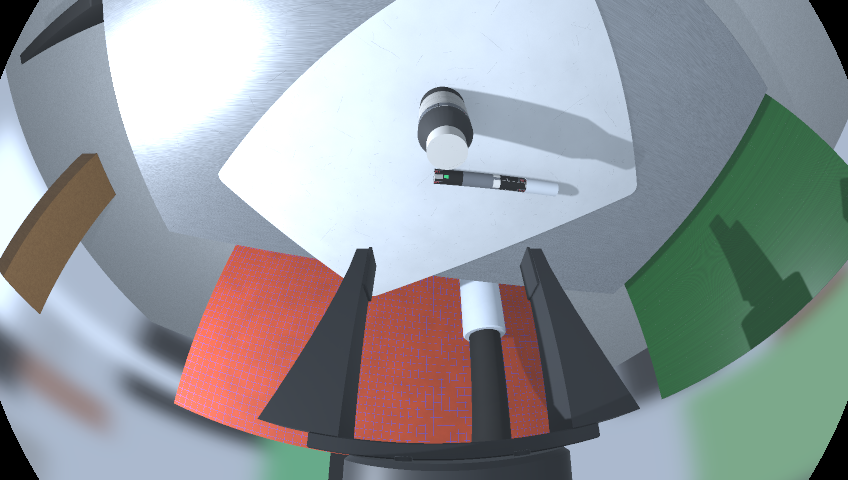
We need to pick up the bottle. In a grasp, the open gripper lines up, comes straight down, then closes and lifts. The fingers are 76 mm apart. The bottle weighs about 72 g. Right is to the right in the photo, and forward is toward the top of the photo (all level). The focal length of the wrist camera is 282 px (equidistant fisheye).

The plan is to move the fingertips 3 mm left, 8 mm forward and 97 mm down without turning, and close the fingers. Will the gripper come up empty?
No
